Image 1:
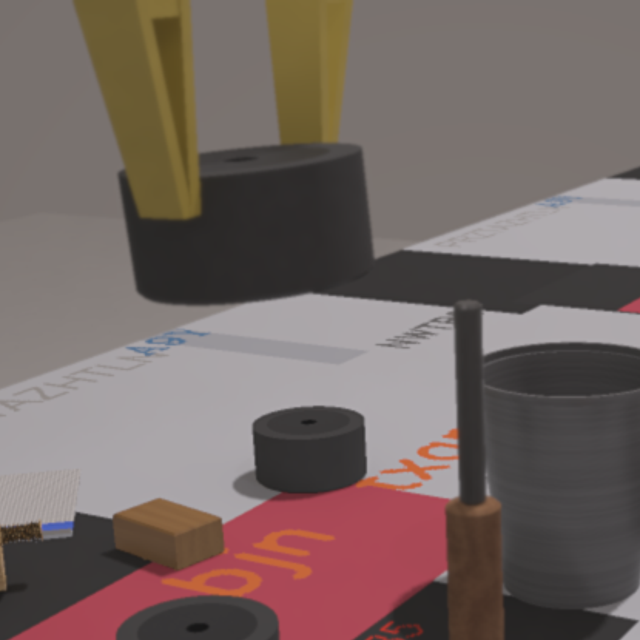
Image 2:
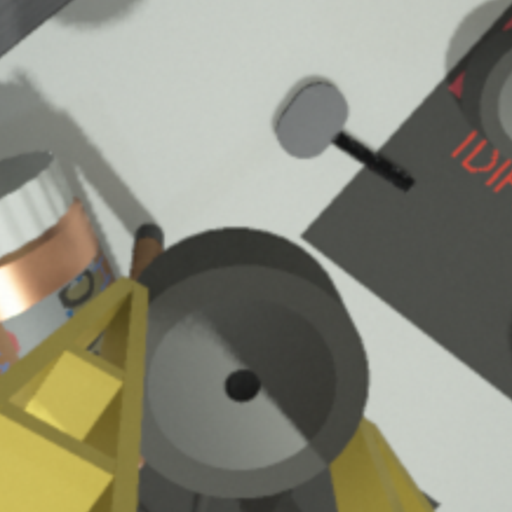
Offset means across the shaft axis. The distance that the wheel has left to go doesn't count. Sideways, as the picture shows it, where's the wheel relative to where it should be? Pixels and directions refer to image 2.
Too far right
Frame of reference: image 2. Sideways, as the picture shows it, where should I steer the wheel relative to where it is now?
Further left
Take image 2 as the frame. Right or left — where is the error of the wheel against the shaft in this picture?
Right
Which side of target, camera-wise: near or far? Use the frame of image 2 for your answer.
Near.
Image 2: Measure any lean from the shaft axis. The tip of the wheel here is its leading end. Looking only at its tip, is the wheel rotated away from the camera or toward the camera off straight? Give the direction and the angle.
Away from the camera, 3°
